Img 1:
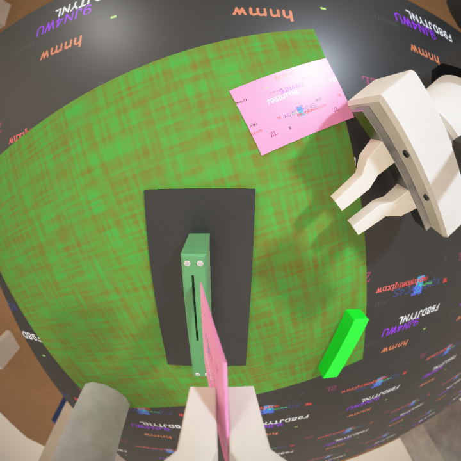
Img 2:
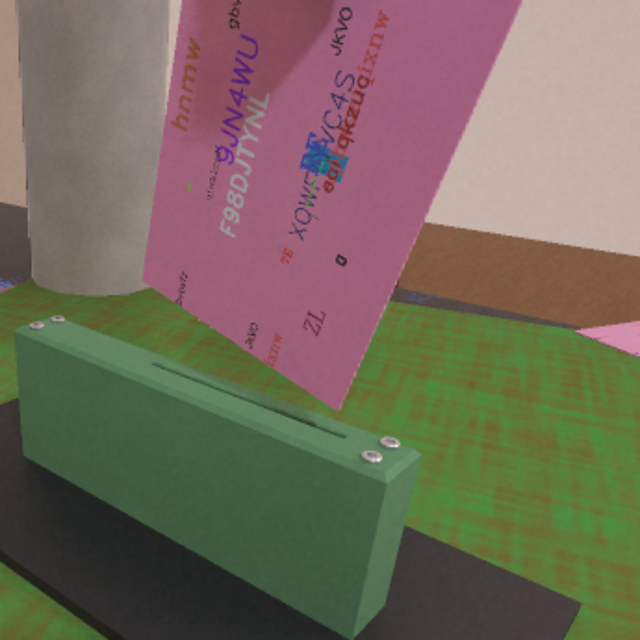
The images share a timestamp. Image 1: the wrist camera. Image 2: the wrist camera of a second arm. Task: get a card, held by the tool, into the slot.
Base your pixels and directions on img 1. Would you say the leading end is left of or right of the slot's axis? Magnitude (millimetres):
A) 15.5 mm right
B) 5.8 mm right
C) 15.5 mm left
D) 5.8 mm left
B
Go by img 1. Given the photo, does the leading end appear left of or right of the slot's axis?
Right
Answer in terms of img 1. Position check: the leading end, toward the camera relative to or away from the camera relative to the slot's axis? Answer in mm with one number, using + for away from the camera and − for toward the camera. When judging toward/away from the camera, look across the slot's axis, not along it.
-2.3
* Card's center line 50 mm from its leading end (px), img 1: (212, 371)
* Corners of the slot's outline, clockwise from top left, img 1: (191, 276), (193, 277), (198, 340), (196, 340)
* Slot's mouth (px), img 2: (239, 396)
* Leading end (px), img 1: (202, 324)
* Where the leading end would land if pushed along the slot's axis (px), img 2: (228, 406)
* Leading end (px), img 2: (233, 341)
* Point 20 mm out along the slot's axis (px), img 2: (247, 312)
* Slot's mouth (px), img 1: (195, 311)
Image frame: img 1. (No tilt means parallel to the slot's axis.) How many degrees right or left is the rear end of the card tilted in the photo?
6° right.
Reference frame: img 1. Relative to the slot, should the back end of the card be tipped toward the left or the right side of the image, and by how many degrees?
Toward the left side, 6 degrees
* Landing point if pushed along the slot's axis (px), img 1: (204, 310)
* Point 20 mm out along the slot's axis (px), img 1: (192, 331)
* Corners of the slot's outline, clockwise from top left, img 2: (152, 364), (156, 362), (343, 433), (339, 436)
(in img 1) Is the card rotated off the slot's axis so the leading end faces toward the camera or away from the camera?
Away
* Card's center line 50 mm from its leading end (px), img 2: (300, 96)
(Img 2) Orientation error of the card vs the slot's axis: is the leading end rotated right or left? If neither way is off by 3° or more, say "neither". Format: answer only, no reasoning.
Left
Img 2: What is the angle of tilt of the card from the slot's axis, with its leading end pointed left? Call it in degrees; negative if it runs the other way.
8
